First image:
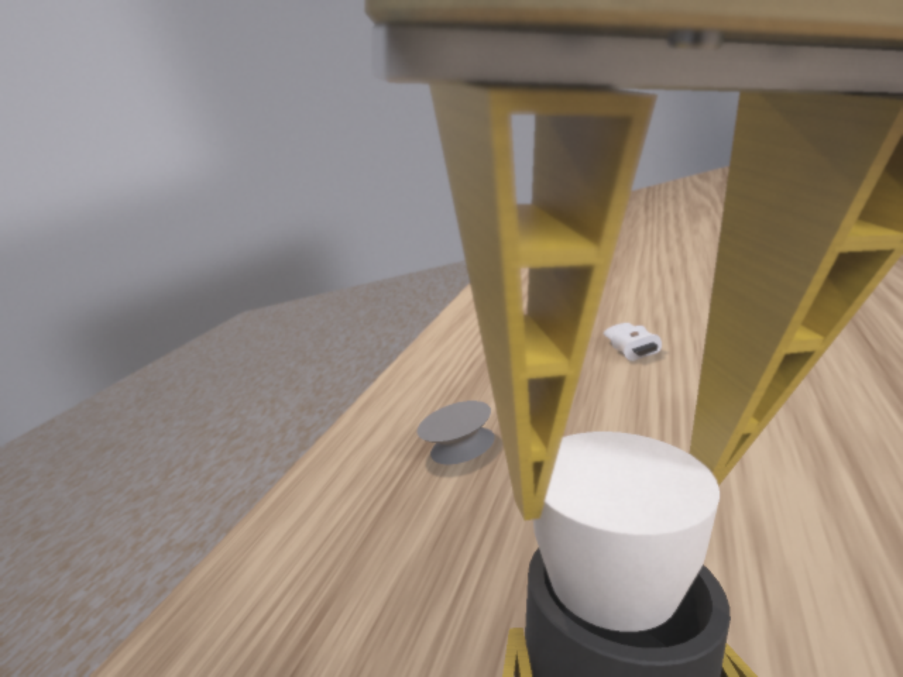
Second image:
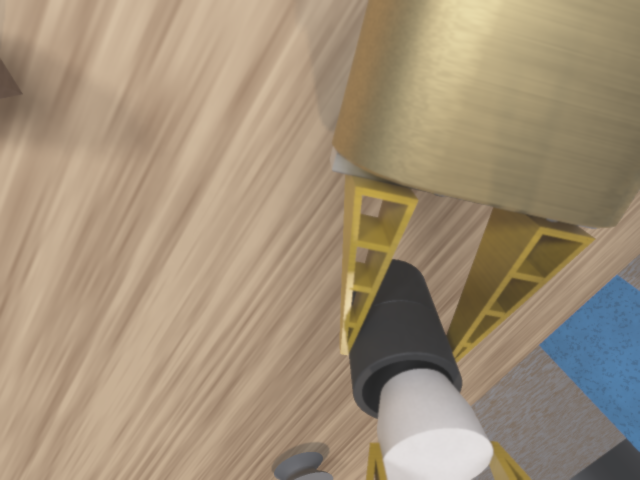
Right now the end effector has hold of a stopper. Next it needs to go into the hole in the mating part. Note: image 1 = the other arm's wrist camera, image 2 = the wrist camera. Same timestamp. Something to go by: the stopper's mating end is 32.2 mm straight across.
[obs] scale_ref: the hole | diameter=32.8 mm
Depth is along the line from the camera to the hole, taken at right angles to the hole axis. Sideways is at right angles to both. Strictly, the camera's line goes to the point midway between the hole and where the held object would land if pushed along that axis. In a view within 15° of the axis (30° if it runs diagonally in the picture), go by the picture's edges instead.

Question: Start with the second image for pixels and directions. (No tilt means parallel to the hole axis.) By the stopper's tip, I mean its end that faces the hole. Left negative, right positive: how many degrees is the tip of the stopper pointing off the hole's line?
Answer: -3°

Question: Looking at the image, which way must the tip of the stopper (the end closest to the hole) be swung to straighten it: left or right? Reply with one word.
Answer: right
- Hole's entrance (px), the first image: [624, 582]
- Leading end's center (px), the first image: [613, 581]
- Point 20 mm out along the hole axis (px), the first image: [634, 497]
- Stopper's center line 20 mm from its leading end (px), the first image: [618, 497]
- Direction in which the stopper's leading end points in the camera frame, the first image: [0.04, 0.95, 0.32]
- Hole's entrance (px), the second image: [407, 390]
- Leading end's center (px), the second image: [415, 392]
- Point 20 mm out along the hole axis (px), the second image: [420, 444]
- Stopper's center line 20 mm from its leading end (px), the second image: [432, 446]
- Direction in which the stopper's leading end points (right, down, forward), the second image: [-0.05, -0.52, 0.85]
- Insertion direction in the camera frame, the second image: [-0.01, -0.54, 0.84]
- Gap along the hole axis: 1 mm
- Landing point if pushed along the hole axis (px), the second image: [414, 390]
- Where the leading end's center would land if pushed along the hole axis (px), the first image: [612, 584]
